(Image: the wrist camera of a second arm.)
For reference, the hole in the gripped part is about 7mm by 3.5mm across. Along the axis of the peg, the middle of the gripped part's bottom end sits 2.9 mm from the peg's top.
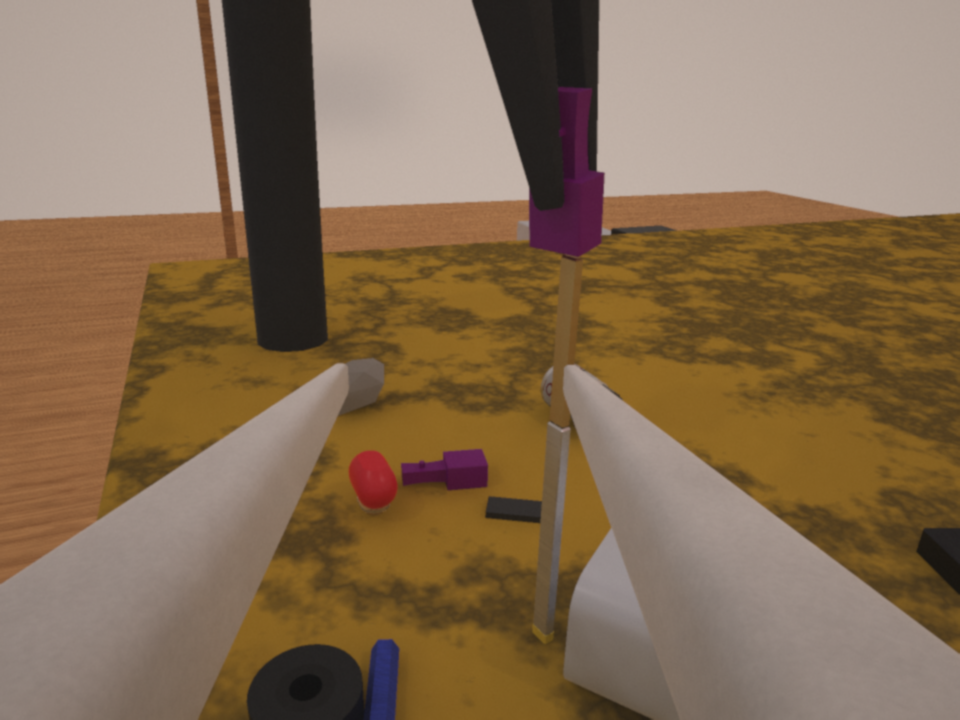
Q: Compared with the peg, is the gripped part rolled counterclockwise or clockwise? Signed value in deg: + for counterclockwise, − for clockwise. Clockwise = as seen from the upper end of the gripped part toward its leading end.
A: 18

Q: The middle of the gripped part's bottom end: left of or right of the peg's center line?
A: Left

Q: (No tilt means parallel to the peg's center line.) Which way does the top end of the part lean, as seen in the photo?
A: Left

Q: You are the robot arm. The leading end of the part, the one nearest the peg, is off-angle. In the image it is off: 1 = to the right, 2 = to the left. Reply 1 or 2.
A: 1

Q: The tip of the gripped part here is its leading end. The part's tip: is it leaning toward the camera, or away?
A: away
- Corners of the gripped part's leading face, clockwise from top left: (527, 247), (552, 234), (602, 243), (579, 257)
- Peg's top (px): (572, 256)
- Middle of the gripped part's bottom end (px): (565, 245)
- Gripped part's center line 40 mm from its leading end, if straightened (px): (575, 101)
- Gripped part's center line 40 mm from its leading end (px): (568, 103)

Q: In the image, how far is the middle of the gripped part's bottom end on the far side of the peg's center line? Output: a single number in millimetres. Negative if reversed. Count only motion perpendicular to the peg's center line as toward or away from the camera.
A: 1.3
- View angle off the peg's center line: 77°
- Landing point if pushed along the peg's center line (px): (564, 254)
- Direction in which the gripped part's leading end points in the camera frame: [0.04, 0.87, 0.49]

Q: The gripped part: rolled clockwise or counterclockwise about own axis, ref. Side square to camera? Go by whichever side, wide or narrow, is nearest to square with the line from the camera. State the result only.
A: Clockwise
